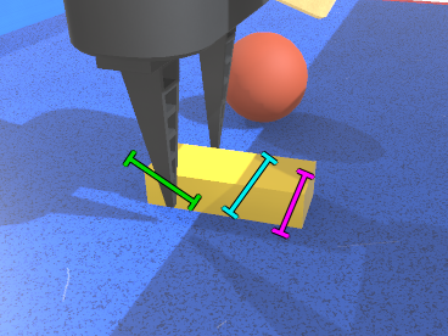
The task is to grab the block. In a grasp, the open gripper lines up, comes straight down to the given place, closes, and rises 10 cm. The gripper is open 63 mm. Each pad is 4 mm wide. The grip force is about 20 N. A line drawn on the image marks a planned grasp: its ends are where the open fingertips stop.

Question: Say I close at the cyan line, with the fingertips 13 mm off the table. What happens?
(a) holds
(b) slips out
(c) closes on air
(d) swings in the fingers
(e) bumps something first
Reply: a
